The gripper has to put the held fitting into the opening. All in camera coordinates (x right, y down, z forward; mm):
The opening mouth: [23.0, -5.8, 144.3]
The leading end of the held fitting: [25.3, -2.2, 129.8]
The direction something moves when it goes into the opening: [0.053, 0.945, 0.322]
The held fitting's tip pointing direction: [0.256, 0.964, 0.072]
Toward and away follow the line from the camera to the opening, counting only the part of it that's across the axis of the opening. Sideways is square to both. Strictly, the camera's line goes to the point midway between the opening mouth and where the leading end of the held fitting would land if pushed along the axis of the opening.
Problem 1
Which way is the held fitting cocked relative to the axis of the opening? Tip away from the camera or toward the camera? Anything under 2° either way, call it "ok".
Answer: toward
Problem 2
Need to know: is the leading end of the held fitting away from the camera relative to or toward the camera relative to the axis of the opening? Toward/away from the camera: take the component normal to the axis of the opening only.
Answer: toward
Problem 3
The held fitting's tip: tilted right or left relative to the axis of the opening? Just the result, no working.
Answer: right
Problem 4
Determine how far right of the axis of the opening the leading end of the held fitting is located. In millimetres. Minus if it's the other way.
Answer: +5
